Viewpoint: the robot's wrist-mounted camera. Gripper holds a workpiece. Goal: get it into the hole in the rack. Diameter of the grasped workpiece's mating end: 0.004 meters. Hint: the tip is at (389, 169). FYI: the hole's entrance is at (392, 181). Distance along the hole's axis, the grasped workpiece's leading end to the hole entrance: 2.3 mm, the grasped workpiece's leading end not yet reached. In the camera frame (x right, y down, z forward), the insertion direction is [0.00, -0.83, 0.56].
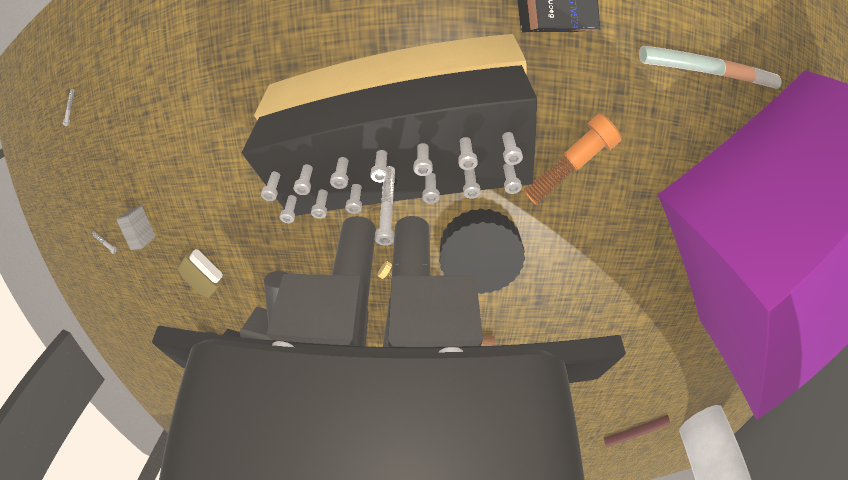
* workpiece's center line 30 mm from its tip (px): (384, 238)
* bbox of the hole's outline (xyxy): [387, 178, 397, 185]
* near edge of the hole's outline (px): (392, 178)
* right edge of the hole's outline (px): (398, 182)
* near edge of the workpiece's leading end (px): (390, 165)
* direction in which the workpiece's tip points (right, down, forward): [0.00, -0.83, 0.56]
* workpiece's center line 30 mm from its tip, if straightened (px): (384, 238)
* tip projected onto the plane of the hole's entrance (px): (390, 165)
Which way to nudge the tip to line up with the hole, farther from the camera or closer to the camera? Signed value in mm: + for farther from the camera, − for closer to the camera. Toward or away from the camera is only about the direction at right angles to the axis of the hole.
9.1
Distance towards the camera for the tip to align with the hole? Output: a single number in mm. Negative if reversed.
-9.1
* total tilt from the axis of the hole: 0 degrees
